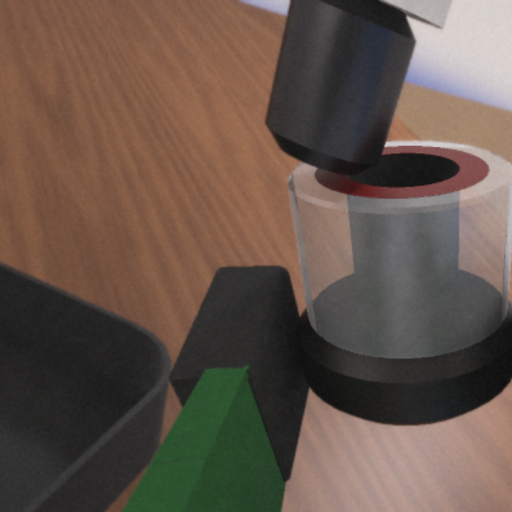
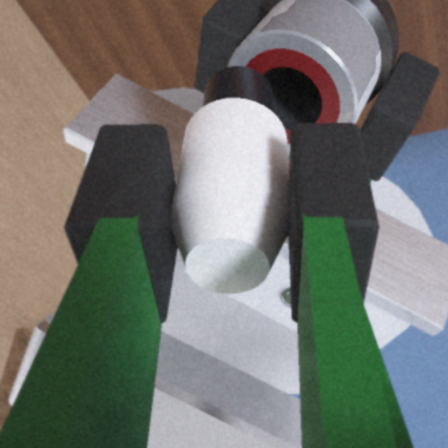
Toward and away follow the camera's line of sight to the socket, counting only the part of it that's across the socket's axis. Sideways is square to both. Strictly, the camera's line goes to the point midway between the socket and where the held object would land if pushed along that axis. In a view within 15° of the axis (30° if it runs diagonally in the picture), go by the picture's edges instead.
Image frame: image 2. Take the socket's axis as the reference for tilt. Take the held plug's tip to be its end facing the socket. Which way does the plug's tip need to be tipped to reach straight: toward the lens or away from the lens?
Toward the lens, by 13°.

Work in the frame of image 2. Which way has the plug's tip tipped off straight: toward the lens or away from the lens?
Away from the lens, by 13°.

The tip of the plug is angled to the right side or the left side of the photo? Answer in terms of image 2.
It is angled to the left side.

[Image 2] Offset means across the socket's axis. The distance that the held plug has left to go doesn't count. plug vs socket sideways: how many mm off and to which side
7.0 mm, left

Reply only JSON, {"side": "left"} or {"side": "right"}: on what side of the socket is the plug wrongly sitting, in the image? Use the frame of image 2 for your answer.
{"side": "left"}

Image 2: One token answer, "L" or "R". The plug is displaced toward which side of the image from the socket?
L
